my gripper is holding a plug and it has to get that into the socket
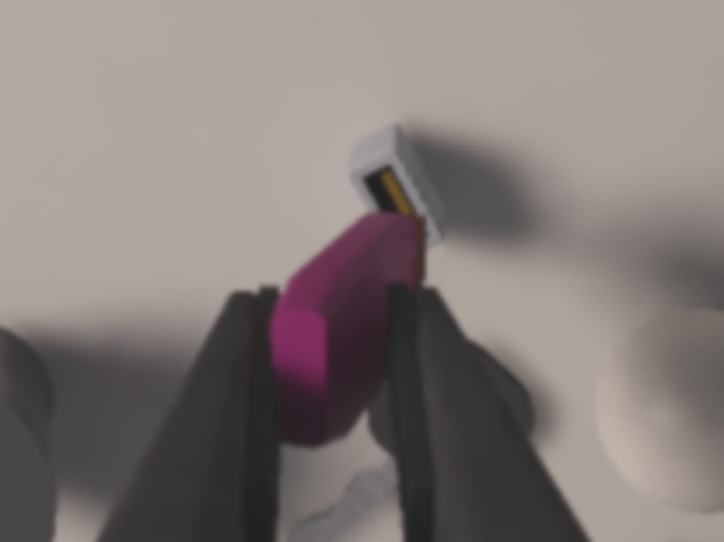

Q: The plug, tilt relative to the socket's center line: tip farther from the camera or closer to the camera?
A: Farther
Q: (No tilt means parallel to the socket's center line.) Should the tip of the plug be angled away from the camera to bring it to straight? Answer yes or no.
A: no
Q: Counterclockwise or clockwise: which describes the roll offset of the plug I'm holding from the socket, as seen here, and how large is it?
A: Clockwise, 28°.
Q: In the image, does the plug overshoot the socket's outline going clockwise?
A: Yes.
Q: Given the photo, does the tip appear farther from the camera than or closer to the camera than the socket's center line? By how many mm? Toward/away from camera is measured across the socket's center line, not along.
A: Farther, 3.9 mm
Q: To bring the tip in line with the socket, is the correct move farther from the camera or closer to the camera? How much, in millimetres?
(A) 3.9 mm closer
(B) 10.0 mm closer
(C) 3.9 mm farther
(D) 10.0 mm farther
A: A
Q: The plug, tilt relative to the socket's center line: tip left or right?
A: Right
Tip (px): [410, 256]
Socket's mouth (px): [395, 207]
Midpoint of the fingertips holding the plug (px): [334, 328]
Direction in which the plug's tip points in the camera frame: [0.29, -0.25, 0.92]
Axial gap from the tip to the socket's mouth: 8.8 mm
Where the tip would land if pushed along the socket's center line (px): [410, 233]
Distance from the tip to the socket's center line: 4.5 mm
